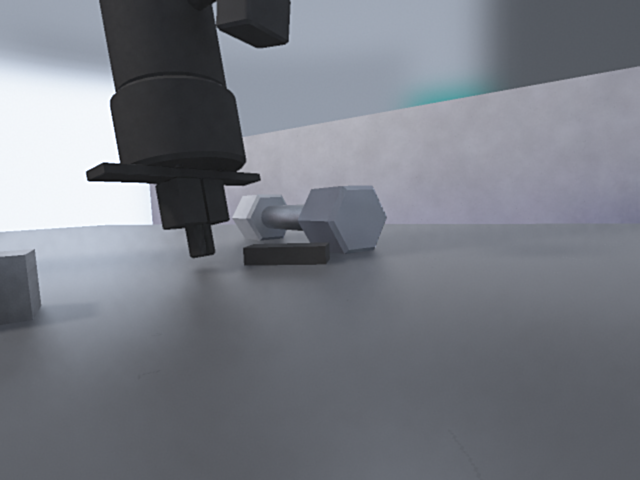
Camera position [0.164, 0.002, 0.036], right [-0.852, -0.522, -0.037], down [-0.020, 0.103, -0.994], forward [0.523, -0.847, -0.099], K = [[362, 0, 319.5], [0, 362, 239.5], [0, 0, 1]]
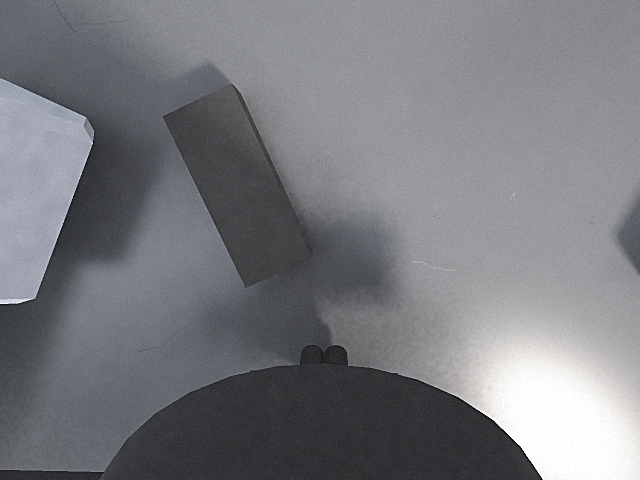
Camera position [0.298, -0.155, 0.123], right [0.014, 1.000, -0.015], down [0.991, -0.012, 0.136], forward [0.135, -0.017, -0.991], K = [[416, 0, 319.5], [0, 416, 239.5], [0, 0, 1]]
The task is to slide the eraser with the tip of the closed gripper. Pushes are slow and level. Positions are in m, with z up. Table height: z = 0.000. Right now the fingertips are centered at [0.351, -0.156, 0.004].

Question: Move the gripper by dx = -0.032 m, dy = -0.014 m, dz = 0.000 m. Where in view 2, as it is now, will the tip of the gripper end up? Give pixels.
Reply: [275, 258]

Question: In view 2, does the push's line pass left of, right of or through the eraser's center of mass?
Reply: Through it

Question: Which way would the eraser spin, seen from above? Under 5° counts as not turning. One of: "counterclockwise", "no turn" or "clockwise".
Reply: no turn
